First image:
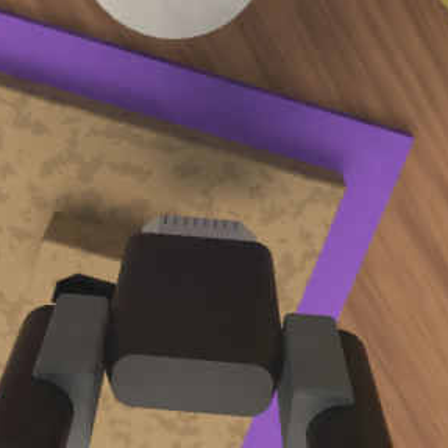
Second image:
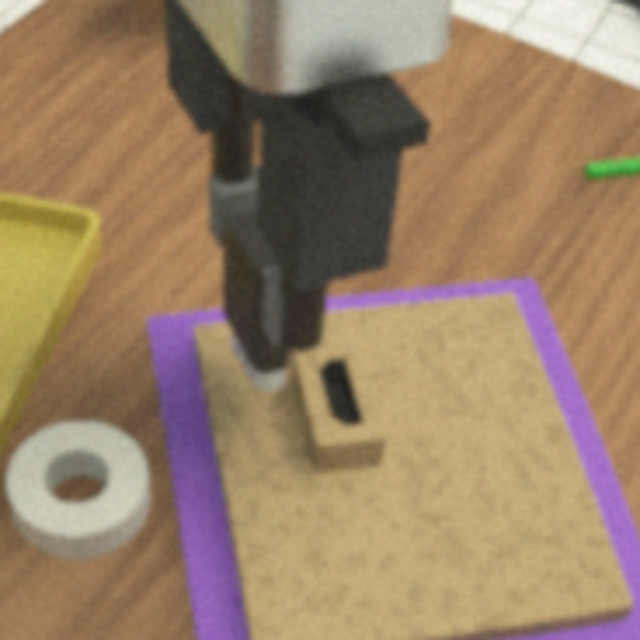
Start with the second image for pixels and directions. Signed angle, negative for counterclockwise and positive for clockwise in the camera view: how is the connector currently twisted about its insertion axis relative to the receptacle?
-13°
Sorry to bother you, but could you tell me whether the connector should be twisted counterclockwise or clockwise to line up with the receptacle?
Clockwise
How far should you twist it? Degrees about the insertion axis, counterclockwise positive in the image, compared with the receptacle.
-13
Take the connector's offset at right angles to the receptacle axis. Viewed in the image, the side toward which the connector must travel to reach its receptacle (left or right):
Right
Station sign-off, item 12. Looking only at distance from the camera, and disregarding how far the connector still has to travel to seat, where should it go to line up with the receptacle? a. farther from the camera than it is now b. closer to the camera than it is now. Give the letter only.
b
